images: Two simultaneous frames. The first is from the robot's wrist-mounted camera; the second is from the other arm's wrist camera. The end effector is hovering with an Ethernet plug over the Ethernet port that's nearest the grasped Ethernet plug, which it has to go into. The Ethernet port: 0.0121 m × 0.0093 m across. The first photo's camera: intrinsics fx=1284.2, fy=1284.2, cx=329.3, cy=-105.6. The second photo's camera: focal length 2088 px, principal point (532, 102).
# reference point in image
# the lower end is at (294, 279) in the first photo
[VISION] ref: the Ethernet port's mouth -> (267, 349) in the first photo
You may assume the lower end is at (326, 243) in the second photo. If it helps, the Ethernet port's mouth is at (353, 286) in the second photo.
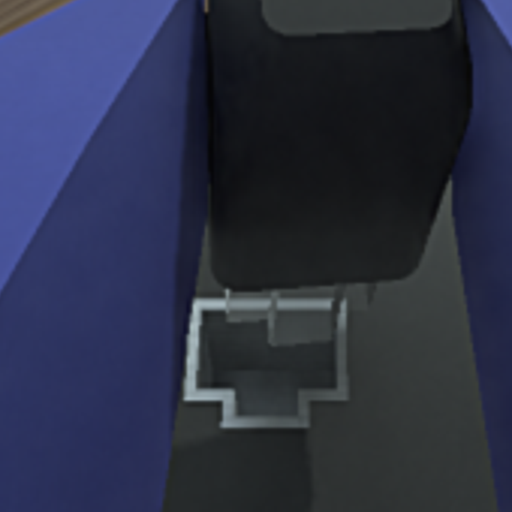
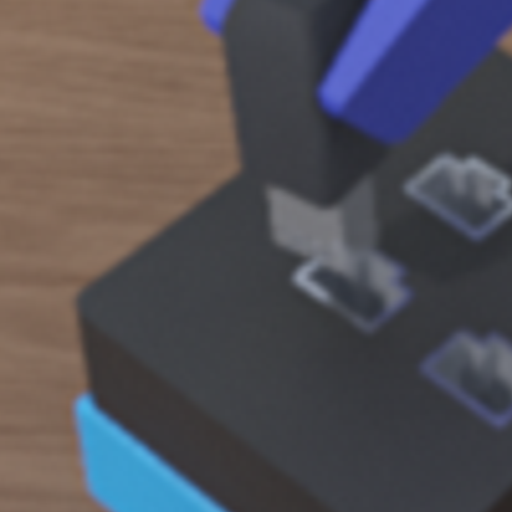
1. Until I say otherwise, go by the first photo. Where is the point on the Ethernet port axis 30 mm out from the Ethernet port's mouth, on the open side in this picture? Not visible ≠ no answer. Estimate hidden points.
(251, 188)

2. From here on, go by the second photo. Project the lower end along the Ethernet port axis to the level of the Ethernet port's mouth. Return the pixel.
(326, 287)

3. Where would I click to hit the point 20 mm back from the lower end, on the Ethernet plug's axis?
(313, 130)

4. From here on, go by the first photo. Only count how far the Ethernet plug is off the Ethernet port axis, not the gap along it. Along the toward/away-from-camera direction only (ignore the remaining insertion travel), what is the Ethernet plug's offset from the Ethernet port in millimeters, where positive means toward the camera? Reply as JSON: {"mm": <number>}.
{"mm": -2.3}

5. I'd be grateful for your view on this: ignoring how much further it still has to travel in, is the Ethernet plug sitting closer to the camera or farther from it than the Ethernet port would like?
farther

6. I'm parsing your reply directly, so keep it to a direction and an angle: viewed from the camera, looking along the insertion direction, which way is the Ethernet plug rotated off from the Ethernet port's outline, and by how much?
counterclockwise 7°

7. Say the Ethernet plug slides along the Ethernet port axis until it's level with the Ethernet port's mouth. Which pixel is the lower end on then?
(296, 320)

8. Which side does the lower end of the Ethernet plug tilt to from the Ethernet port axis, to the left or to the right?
left

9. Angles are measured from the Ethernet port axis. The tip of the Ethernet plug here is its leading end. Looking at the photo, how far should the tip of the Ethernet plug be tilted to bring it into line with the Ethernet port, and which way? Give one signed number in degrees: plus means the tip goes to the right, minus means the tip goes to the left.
5°

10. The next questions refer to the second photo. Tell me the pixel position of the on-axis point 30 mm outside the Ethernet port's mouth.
(353, 130)
